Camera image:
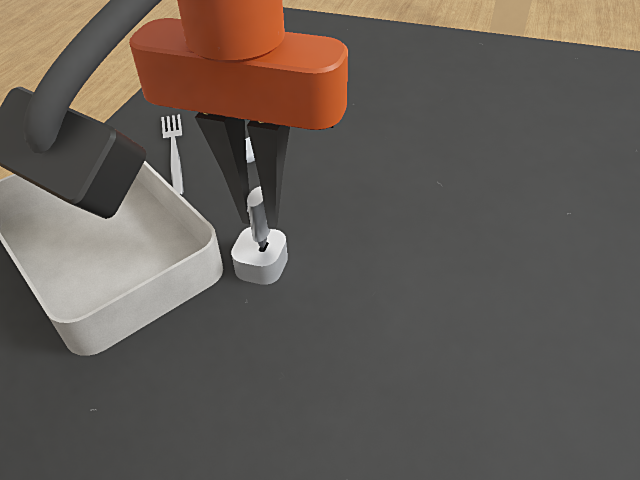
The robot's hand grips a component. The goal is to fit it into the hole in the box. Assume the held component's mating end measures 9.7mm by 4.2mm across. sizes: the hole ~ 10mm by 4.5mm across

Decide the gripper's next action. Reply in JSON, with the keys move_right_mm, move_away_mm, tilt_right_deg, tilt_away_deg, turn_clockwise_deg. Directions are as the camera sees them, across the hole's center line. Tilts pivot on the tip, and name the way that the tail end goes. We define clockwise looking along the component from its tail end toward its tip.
{"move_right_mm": 0.0, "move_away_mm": 0.1, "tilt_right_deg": 0, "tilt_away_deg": 0, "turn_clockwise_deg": 0}

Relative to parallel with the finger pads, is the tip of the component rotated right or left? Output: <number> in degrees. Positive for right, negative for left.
0
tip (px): x=263, y=245
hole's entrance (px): x=263, y=246
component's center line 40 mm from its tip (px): x=258, y=205
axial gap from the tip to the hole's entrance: 1.5 mm
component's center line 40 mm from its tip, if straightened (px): x=257, y=205
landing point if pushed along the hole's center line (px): x=263, y=246
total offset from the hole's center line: 0.1 mm
